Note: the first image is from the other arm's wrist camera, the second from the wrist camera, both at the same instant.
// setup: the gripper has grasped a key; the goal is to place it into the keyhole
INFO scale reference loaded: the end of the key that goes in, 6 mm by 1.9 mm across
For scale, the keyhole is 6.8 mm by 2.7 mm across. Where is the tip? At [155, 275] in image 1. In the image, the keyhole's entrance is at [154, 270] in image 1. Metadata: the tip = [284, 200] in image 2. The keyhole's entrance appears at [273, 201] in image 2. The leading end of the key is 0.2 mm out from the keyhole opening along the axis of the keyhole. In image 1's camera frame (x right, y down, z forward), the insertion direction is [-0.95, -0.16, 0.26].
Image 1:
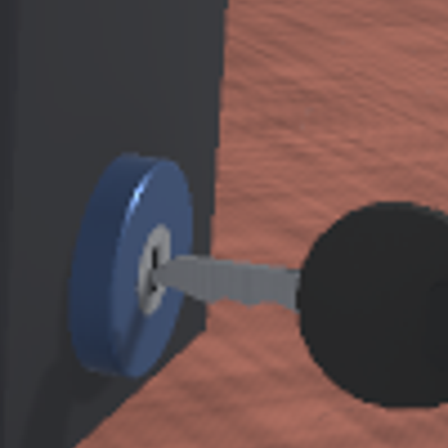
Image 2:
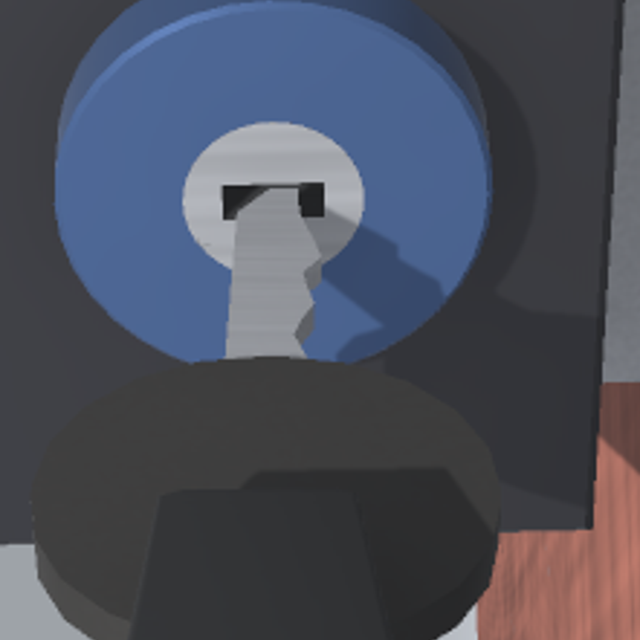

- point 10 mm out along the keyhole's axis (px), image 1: [225, 282]
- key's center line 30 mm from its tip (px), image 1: [374, 303]
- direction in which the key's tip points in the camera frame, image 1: [-0.95, -0.11, 0.28]
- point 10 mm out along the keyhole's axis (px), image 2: [275, 285]
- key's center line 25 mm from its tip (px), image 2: [270, 425]
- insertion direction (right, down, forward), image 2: [0.01, -0.66, 0.76]
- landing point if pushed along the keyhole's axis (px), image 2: [284, 199]
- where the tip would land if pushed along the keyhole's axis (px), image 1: [154, 275]
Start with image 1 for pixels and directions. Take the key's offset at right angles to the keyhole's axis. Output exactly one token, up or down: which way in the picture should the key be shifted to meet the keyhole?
up
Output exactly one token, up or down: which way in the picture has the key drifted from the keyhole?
down
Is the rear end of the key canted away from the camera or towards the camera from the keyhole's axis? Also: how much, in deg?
towards, 1 degree
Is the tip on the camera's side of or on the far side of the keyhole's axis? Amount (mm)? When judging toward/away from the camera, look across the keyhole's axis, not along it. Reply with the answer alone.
far side, 0.4 mm
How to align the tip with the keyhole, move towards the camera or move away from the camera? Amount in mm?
towards, 0.4 mm
